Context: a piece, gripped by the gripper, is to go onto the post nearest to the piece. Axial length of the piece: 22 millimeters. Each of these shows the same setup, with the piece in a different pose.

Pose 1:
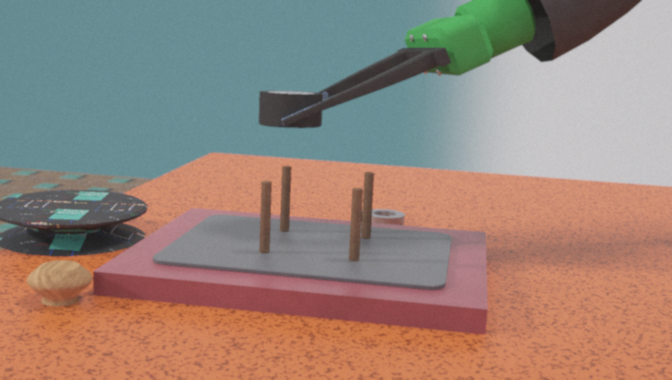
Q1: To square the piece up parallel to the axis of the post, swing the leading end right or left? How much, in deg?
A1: 0°
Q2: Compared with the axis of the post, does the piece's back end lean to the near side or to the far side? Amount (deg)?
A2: far side, 2°
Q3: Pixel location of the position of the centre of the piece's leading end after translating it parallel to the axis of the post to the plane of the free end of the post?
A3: [288, 166]

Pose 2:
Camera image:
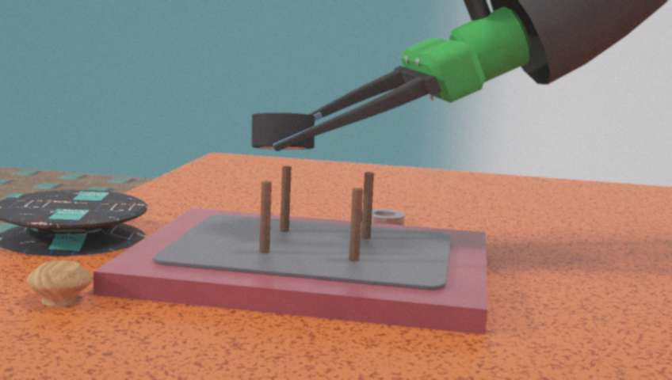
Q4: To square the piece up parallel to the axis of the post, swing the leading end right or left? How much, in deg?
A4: left, 1°
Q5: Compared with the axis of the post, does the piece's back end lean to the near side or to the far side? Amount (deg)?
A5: far side, 12°
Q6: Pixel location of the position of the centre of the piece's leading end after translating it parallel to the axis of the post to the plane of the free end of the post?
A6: [282, 166]
